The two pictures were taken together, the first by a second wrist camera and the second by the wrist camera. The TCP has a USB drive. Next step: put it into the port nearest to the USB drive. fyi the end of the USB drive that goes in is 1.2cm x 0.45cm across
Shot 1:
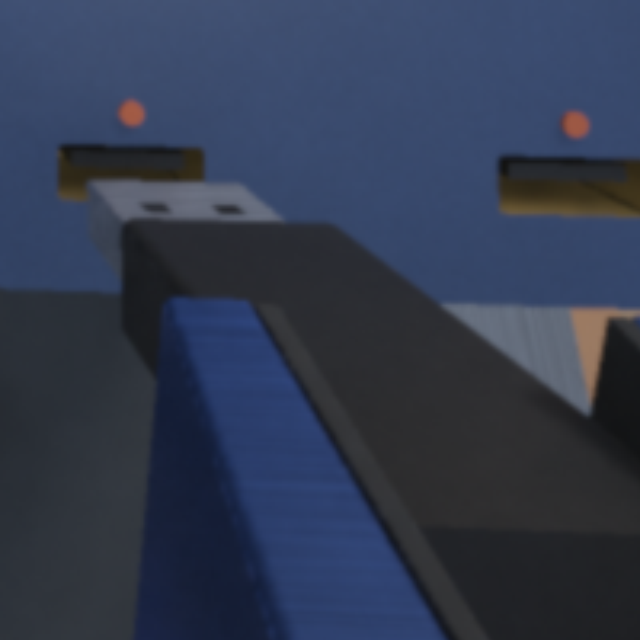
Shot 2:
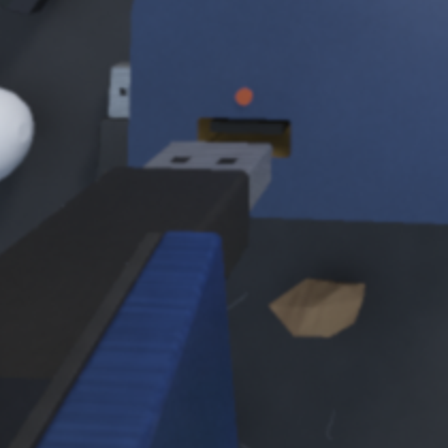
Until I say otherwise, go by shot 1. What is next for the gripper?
It's lined up and straight, so slide it straight in.
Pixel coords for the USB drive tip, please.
[163, 210]
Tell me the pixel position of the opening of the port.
[131, 173]
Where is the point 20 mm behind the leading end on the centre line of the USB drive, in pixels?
[284, 335]
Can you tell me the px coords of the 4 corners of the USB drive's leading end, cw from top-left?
[86, 179], [241, 182], [241, 241], [86, 237]
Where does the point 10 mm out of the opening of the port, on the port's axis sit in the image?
[173, 219]
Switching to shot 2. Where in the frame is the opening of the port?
[243, 137]
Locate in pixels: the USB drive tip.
[221, 161]
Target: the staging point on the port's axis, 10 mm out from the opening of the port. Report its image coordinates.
[214, 167]
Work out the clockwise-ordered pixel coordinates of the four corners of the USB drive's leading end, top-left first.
[172, 140], [272, 143], [271, 182], [171, 179]
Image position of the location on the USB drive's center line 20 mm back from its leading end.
[143, 245]
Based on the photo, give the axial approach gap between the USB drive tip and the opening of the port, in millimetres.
7.9
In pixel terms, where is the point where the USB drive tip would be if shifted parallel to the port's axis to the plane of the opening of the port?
[243, 138]
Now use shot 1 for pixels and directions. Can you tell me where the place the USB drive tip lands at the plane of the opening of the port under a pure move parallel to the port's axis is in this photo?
[131, 175]
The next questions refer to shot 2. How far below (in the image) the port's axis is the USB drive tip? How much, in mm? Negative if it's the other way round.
+0.1
